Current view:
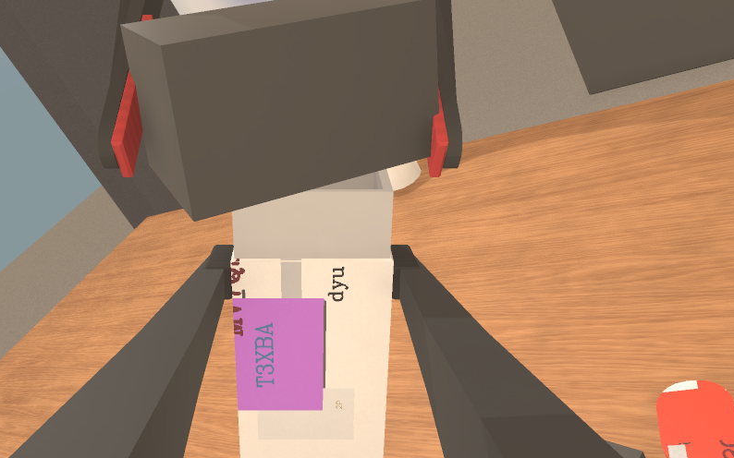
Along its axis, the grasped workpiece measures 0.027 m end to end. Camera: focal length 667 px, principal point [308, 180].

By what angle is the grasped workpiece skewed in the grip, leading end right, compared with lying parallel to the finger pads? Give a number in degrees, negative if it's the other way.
6
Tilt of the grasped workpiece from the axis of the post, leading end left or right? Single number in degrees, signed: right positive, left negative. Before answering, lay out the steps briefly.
Leading end at [288, 160]
20 mm back along its center line: [275, 51]
If it were straight, that would be at [287, 50]
The difference has a component of 12.3 px left
At about 5.88 px/mm, that's 12.3 / 5.88 = 2.1 mm
Its back end leans asin(2.1 / 20) = 6° that way, so its leading end points right
=> 6
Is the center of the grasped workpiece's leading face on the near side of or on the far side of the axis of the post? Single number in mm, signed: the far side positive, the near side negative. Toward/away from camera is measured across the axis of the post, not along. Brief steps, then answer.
Leading end at [288, 160], post at [312, 172]
Gap along the axis ≈ 20.9 mm
Pushed straight on, it lands at [289, 262]
Its miss has a component of 87.7 px to the near side
Scale that way ≈ 1.83 px/mm
Offset = 87.7 / 1.83 = 47.9 mm
=> -47.9
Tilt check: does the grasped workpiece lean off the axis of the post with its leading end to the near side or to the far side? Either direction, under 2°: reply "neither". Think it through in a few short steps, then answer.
Leading end at [288, 160]
20 mm back along its center line: [275, 51]
If it were straight, that would be at [287, 50]
The difference has a component of 0.1 px to the far side
At about 1.13 px/mm, that's 0.1 / 1.13 = 0.1 mm
Its back end leans asin(0.1 / 20) = 0° that way
=> neither
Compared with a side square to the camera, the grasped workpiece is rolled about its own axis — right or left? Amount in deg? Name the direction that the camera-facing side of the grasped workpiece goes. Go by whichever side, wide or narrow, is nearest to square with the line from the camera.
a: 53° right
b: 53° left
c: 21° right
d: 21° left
c
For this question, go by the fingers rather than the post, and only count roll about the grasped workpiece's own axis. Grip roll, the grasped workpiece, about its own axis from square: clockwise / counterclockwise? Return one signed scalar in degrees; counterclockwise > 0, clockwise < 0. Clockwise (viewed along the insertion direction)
25
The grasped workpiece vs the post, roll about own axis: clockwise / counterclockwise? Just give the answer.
counterclockwise
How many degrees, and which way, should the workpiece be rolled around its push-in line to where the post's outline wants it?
25° clockwise.
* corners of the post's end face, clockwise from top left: [241, 155], [382, 155], [393, 191], [231, 191]
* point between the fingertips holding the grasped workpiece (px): [280, 161]
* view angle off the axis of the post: 69°
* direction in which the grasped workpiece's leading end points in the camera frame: [0.10, 0.92, 0.37]
